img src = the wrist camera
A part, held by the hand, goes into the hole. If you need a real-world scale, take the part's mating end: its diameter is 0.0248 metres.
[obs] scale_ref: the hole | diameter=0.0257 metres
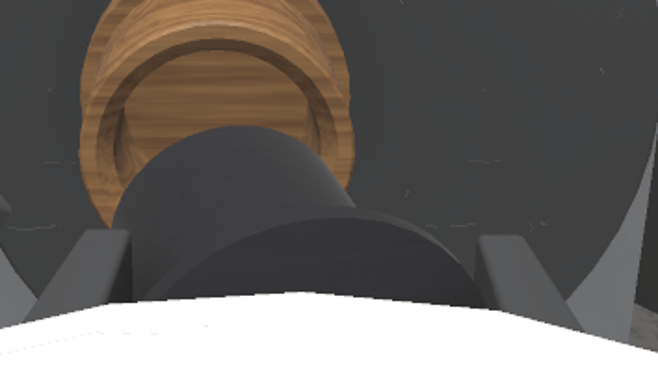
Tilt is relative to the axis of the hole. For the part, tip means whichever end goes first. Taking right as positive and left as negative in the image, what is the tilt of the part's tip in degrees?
-12°
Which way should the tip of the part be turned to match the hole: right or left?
Right
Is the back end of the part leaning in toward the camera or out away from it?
away
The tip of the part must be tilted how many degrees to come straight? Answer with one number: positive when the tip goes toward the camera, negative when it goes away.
-6°
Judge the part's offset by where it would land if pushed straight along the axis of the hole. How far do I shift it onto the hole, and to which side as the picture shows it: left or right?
1 mm to the left
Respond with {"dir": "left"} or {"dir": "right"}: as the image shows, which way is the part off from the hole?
{"dir": "right"}
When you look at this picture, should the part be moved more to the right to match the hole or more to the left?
left
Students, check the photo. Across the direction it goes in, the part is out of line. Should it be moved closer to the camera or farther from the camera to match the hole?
Farther
